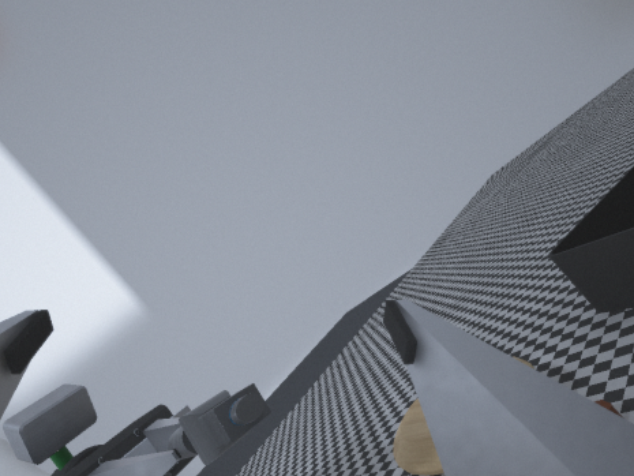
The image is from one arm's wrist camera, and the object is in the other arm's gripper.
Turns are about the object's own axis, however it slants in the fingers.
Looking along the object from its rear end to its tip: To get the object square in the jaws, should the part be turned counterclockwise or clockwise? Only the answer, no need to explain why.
clockwise

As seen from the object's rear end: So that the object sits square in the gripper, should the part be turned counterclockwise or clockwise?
clockwise

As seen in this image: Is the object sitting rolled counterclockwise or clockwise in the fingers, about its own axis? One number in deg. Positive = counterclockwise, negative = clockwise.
-7
